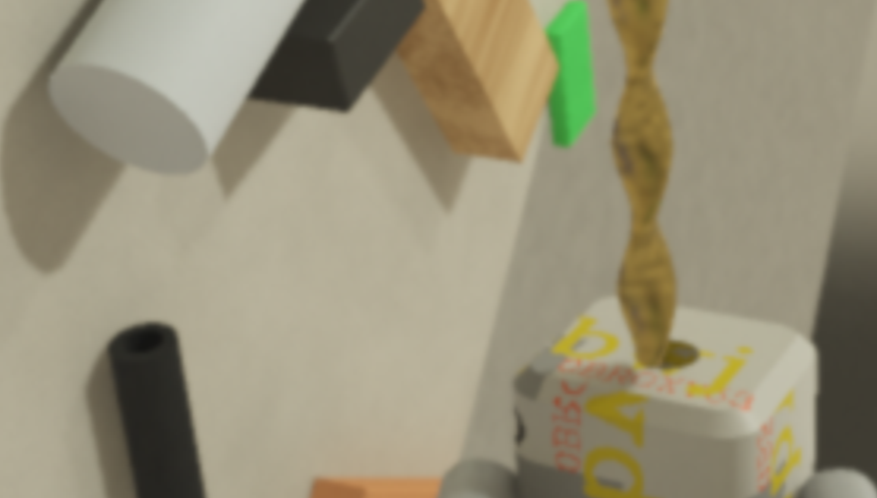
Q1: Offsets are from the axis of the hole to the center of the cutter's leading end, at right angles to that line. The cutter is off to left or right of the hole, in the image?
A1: Left

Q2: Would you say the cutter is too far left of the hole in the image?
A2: Yes

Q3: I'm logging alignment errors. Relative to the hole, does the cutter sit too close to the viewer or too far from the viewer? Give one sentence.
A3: It sits too close to the viewer.

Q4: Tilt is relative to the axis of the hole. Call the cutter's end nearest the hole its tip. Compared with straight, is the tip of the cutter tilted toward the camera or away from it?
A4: The tip is tilted 4° toward the camera.

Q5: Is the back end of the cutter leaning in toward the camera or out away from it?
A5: away
